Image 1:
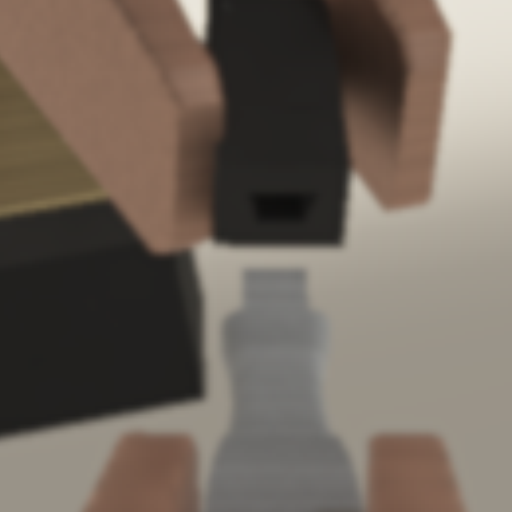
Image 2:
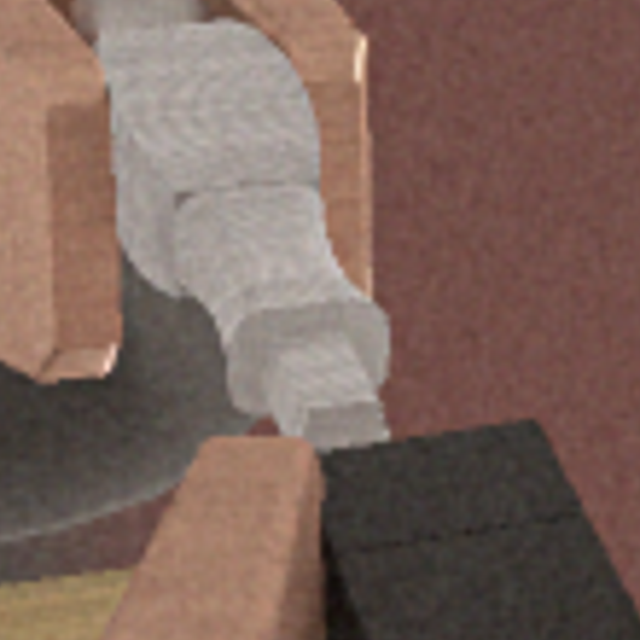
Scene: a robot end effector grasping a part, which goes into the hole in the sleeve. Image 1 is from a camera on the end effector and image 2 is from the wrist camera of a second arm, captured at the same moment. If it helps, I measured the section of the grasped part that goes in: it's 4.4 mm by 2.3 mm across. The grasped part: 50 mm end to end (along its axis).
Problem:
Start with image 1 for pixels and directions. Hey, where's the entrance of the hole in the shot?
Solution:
(281, 207)

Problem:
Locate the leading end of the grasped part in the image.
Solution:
(274, 279)

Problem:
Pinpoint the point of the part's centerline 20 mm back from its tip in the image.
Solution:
(280, 490)

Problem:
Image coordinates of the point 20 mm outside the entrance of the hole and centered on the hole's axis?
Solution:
(301, 397)

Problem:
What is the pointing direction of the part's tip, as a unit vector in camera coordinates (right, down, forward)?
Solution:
[-0.06, -0.60, 0.80]

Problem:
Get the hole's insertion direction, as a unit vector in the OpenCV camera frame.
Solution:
[-0.10, -0.60, 0.79]

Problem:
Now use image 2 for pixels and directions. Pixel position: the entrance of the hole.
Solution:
(420, 515)

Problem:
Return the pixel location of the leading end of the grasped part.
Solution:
(343, 426)

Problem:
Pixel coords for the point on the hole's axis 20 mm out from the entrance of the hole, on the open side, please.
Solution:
(319, 284)

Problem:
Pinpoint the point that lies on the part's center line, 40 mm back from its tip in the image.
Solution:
(157, 56)

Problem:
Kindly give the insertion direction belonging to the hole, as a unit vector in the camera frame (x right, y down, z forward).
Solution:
[0.29, 0.40, -0.87]

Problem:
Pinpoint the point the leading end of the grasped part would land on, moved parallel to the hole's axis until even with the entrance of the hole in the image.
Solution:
(392, 543)

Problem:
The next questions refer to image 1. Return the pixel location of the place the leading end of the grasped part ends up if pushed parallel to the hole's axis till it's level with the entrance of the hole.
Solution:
(266, 195)

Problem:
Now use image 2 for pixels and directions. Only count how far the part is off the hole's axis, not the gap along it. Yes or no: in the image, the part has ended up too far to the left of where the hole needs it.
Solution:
Yes

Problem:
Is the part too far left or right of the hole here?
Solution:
left

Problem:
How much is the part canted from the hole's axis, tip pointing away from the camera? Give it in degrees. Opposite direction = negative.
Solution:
+1

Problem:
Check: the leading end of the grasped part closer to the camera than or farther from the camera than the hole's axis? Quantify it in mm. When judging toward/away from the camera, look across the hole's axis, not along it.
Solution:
farther, 0.7 mm

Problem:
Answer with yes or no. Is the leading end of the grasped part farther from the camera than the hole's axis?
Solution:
yes

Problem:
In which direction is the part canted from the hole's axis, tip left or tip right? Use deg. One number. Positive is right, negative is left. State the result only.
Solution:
+2

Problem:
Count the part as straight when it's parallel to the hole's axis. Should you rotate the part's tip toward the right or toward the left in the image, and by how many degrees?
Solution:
Toward the left, 2°

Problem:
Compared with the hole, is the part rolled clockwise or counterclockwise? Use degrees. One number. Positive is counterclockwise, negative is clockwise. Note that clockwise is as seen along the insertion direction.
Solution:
+2
